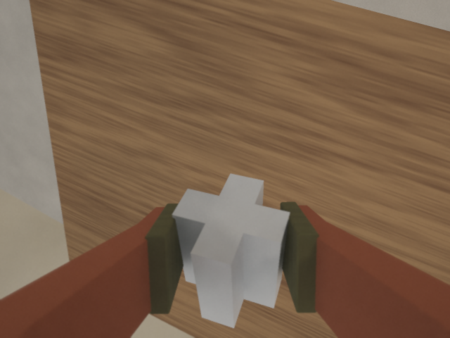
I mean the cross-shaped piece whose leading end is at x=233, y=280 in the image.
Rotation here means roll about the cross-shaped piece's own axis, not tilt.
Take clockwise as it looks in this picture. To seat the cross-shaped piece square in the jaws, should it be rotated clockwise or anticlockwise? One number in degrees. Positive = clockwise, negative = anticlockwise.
-19
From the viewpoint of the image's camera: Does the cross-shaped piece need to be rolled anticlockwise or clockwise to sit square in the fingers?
Anticlockwise
